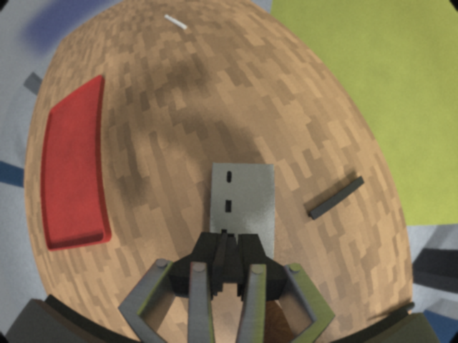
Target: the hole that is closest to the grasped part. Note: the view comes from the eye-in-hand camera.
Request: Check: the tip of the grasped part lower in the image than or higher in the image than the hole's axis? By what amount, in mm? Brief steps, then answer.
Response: Leading end at (229, 239), hole at (227, 235)
Gap along the axis ≈ 6.9 mm
Pushed straight in, it lands at (229, 237)
Its miss has a component of 1.5 px down in the image
Scale that way ≈ 1.33 px/mm
Offset = 1.5 / 1.33 = 1.1 mm
So: lower, 1.1 mm
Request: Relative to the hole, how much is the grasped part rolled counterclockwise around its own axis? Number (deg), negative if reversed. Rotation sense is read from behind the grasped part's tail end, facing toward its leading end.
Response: -1
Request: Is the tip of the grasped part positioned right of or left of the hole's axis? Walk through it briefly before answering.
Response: Leading end at (229, 239), hole at (227, 235)
Gap along the axis ≈ 6.9 mm
Pushed straight in, it lands at (229, 237)
Its miss has a component of 1.7 px right
Scale that way ≈ 1.38 px/mm
Offset = 1.7 / 1.38 = 1.2 mm
So: right
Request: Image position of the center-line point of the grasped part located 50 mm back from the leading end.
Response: (228, 258)
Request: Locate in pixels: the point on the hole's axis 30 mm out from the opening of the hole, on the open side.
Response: (226, 243)
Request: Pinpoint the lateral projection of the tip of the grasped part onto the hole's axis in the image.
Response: (227, 237)
